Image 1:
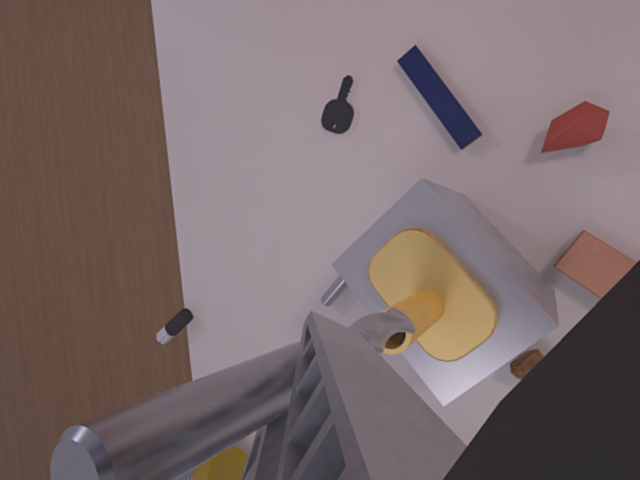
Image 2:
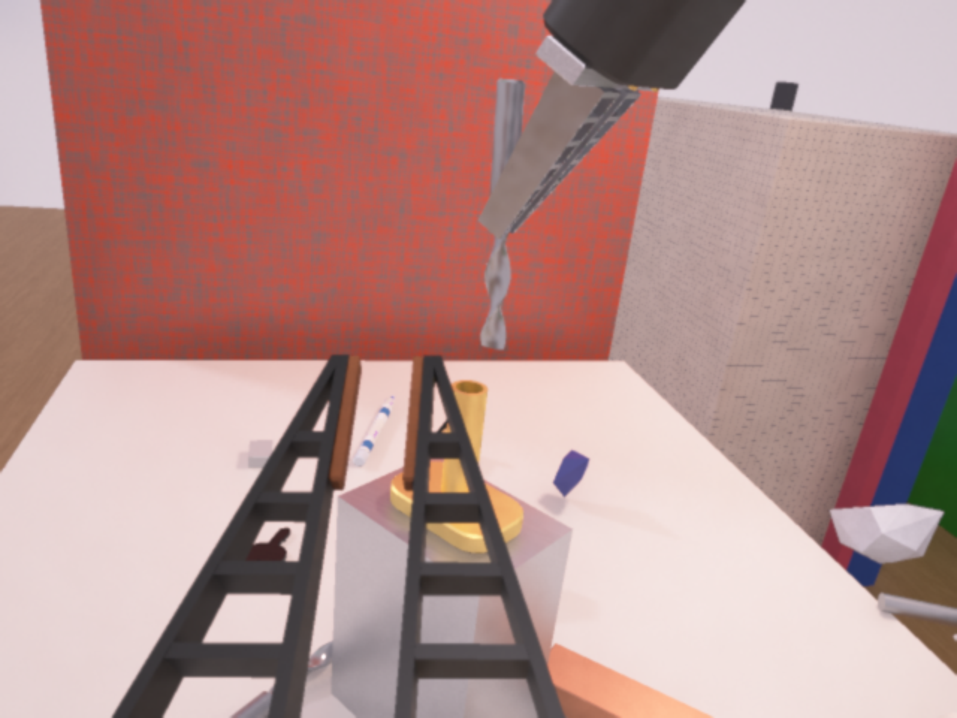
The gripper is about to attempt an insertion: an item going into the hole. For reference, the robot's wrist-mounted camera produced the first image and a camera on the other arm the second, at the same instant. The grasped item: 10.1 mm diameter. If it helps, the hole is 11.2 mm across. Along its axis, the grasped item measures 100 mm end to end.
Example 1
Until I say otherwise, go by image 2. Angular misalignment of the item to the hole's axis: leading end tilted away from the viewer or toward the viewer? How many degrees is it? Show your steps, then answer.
If it were straight, the item would be seen about 69° from end-on
It's seen about 70° from end-on
Its tail end leans 70 - 69 = 1° away from the viewer, so its leading end points toward the viewer
Final answer: 1° toward
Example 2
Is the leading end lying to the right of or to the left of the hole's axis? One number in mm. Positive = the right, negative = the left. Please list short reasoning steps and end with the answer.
Leading end at (492, 346), hole at (469, 387)
Gap along the axis ≈ 15.1 mm
Pushed straight in, it lands at (488, 380)
Its miss has a component of 18.0 px to the right
Scale that way ≈ 2.48 px/mm
Offset = 18.0 / 2.48 = 7.3 mm
Final answer: 7.3
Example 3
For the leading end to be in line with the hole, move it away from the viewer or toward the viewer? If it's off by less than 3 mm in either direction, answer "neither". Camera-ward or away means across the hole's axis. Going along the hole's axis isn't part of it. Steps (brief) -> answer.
Image 2: leading end at (492, 346), hole at (469, 387)
Image 1: leading end at (401, 320), hole at (389, 332)
Let g be the gap along the axis, d the offset away from image 2's camera, and s the offset to the right in image 2
s ≈ 7.3 mm
In image 2 it looks 17.3 mm out along the axis: 0.91 g + 0.41 d - 0.01 s = 17.3
In image 1 it looks -4.9 mm out along the axis: 0.38 g - 0.67 d - 0.64 s = -4.9
Solving: g = 15.1 mm, d = 8.9 mm
Final answer: Toward
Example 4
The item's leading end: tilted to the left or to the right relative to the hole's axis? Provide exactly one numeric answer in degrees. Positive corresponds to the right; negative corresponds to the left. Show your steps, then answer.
Leading end at (492, 346)
50 mm back along its center line: (501, 221)
If it were straight, that would be at (507, 222)
The difference has a component of 6.1 px to the left
At about 2.67 px/mm, that's 6.1 / 2.67 = 2.3 mm
Its tail end leans asin(2.3 / 50) = 3° that way, so its leading end points to the right
Final answer: 3
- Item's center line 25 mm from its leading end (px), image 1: (368, 337)
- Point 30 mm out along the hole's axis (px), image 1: (355, 355)
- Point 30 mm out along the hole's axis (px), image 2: (477, 316)
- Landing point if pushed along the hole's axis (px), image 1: (415, 311)
